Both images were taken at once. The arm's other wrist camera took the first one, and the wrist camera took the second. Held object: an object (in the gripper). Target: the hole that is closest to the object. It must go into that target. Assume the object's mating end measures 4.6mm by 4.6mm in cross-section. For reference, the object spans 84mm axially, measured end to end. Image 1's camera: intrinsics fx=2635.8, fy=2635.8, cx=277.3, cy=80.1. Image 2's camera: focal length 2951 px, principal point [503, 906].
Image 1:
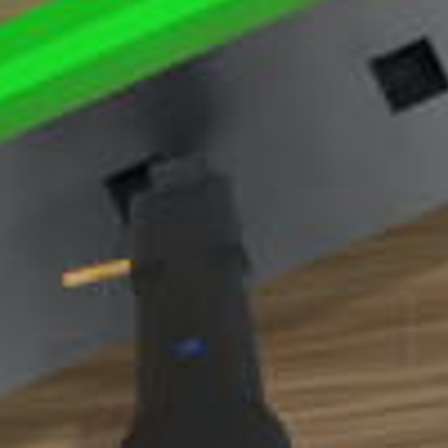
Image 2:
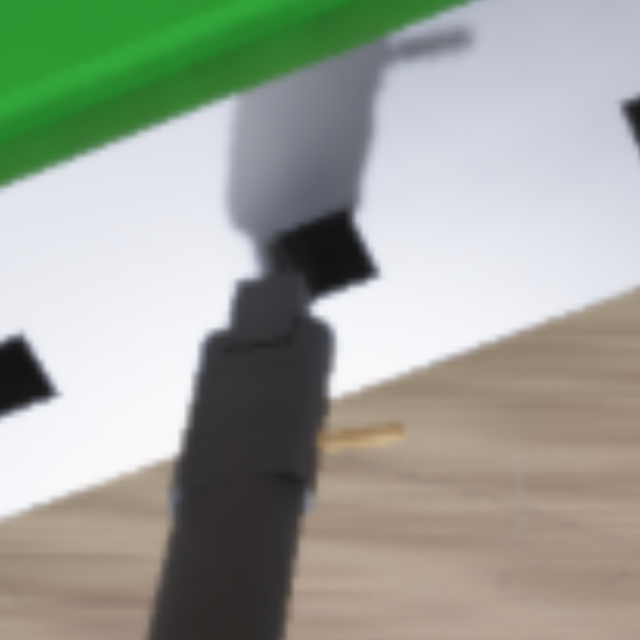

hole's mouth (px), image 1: [144, 192]
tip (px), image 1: [183, 182]
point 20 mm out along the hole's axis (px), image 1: [148, 308]
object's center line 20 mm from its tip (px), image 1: [190, 269]
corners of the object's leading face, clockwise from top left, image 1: [150, 163], [203, 150], [216, 200], [163, 213]
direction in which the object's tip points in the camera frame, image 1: [-0.06, -0.30, 0.95]
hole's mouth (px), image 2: [329, 256]
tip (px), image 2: [277, 301]
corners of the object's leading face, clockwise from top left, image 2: [235, 277], [301, 268], [319, 324], [253, 333]
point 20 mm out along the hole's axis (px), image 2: [296, 406]
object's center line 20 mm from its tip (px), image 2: [242, 489]
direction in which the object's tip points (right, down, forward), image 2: [0.06, -0.73, 0.68]
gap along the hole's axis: 2.6 mm
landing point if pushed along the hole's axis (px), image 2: [281, 283]
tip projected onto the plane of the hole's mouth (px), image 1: [182, 168]
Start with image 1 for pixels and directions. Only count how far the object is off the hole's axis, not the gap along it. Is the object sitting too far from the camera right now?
No
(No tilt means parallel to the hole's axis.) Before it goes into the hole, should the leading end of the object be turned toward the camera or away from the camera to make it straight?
toward
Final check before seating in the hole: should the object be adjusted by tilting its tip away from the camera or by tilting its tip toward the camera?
It should be adjusted by tilting its tip 7° toward the camera.
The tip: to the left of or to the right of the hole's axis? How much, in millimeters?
3.3 mm right
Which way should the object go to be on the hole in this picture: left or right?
left
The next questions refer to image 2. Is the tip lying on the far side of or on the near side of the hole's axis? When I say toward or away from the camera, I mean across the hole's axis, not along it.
far side
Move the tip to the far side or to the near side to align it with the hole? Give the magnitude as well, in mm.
2.9 mm to the near side
